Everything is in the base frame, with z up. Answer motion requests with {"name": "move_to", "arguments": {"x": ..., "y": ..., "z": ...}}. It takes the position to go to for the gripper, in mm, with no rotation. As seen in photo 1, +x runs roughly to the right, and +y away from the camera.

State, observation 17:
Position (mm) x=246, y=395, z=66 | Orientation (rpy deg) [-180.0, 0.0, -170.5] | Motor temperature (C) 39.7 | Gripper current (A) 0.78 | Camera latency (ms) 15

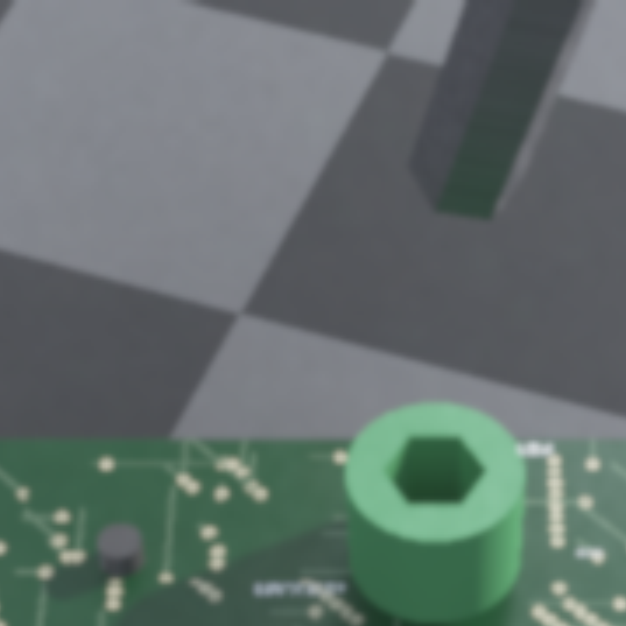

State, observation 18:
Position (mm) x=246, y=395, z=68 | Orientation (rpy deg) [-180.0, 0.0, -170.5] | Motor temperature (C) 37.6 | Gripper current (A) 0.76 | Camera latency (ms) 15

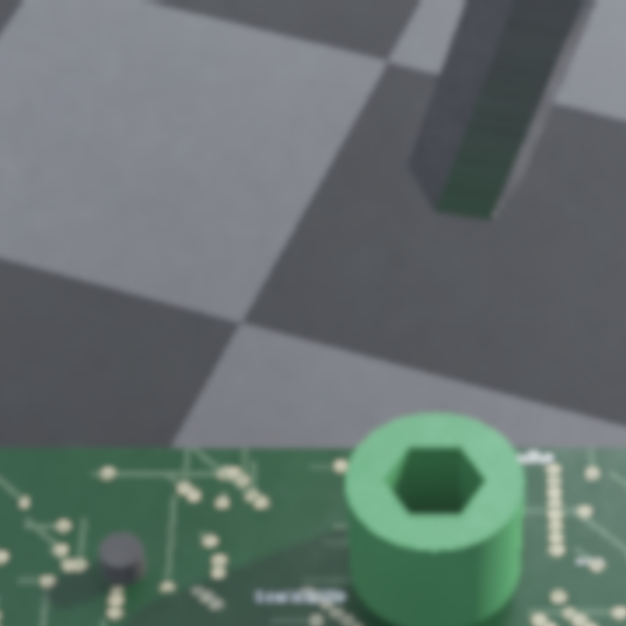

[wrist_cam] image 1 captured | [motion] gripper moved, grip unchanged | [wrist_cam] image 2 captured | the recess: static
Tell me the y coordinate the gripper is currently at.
395 mm
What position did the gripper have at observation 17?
x=246, y=395, z=66
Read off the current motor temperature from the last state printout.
37.6 C
